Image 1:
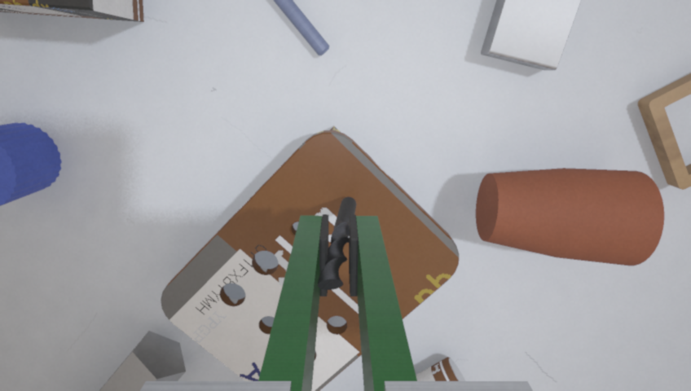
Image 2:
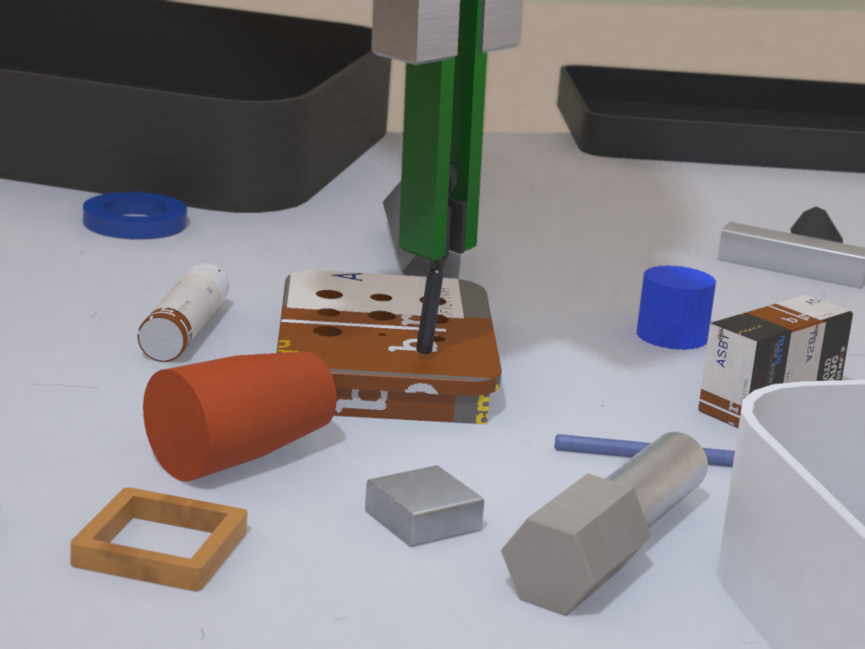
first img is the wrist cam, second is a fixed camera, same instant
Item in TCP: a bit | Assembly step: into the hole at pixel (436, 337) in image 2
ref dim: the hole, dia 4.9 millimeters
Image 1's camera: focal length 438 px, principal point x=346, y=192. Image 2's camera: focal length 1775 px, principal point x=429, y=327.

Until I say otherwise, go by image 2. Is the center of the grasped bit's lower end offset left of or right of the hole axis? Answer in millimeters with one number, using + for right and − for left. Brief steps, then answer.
Leading end at x=423, y=351, hole at x=436, y=337
Gap along the axis ≈ 2.2 mm
Pushed straight in, it lands at x=423, y=359
Its miss has a component of 11.9 px left
Scale that way ≈ 3.56 px/mm
Offset = 11.9 / 3.56 = 3.3 mm
Final answer: -3.3
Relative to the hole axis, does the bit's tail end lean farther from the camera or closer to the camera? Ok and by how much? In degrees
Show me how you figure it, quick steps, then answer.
If it were straight, the bit would be seen about 69° from end-on
It's seen about 69° from end-on
Its tail end leans 69 - 69 = 0°
Final answer: 0°
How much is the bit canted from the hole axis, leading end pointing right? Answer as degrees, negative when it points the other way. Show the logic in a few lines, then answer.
Leading end at x=423, y=351
50 mm back along its center line: x=449, y=177
If it were straight, that would be at x=438, y=177
The difference has a component of 11.4 px right
At about 3.75 px/mm, that's 11.4 / 3.75 = 3.0 mm
Its tail end leans asin(3.0 / 50) = 3° that way, so its leading end points left
Final answer: -3
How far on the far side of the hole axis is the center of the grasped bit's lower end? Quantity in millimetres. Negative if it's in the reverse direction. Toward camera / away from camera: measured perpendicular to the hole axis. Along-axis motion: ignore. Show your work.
Image 2: leading end at x=423, y=351, hole at x=436, y=337
Image 1: leading end at x=348, y=203, hole at x=299, y=229
Let g be the gap along the axis, d the offset away from image 2's camera, and s the offset to the right in image 2
s ≈ -3.3 mm
In image 2 it looks -4.1 mm out along the axis: 0.93 g + 0.36 d = -4.1
In image 1 it looks -11.7 mm out along the axis: 0.37 g + 0.81 d - 0.45 s = -11.7
Solving: g = 2.3 mm, d = -17.3 mm
Final answer: -17.3
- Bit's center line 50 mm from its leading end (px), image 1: x=332, y=274
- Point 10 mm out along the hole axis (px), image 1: x=294, y=242
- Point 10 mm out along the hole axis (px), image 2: x=439, y=305
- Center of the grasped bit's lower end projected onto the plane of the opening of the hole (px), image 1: x=348, y=201
